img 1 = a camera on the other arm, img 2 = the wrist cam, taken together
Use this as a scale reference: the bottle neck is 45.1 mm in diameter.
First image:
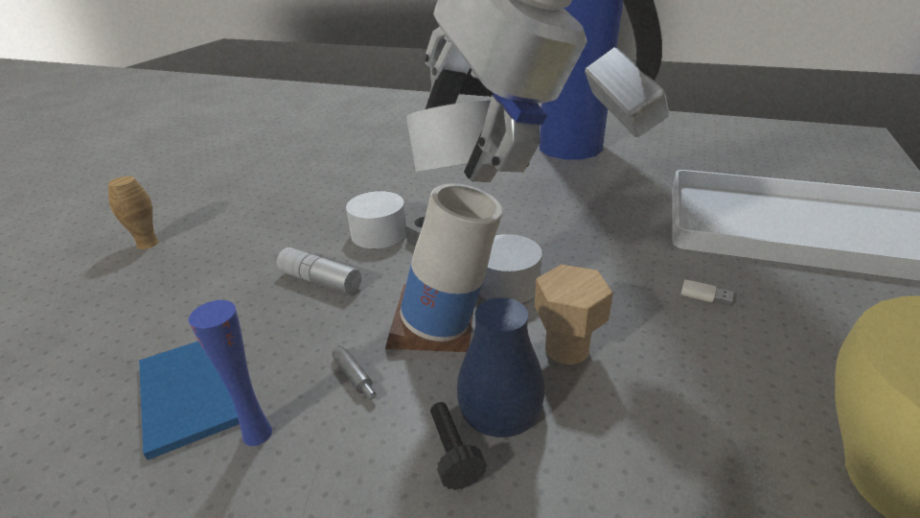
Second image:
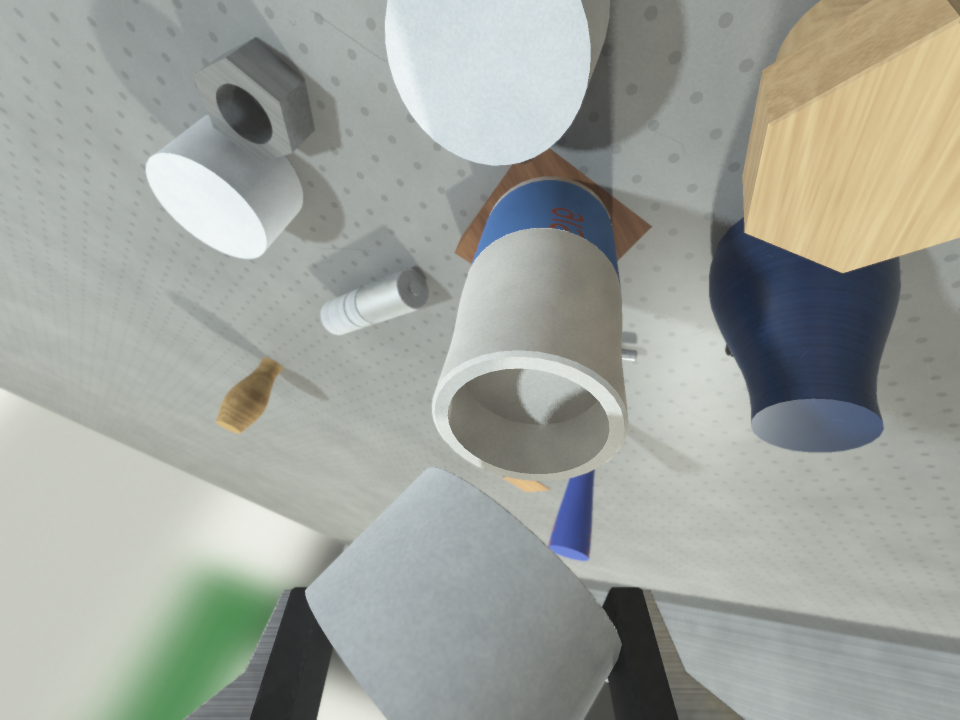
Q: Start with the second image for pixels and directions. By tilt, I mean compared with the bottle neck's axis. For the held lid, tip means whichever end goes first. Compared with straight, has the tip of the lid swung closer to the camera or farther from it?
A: closer
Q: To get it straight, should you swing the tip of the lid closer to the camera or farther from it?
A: farther
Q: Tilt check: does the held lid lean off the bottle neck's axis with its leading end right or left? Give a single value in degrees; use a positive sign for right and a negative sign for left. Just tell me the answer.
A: 32
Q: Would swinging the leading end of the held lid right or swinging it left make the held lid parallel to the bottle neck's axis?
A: left
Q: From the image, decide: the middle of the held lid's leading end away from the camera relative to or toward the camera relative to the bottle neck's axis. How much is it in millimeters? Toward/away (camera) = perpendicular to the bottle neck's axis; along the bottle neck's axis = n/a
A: away, 12.0 mm
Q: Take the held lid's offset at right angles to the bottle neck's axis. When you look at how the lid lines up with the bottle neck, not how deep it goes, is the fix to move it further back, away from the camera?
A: No
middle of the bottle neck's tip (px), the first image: [467, 201]
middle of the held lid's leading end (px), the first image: [459, 164]
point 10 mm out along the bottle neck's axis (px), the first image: [471, 187]
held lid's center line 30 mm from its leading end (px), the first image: [451, 110]
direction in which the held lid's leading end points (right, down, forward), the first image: [0.16, 0.97, 0.18]
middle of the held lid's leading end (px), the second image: [511, 557]
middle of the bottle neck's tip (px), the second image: [525, 427]
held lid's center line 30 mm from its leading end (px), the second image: [404, 694]
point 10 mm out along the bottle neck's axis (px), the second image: [521, 463]
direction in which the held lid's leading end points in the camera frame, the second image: [0.66, -0.60, 0.45]
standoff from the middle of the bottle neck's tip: 24.8 mm
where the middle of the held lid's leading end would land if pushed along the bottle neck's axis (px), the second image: [522, 458]
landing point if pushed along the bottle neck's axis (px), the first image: [449, 202]
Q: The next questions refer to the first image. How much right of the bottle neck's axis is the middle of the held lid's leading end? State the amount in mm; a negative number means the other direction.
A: -10.0
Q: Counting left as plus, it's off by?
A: 10.0 mm
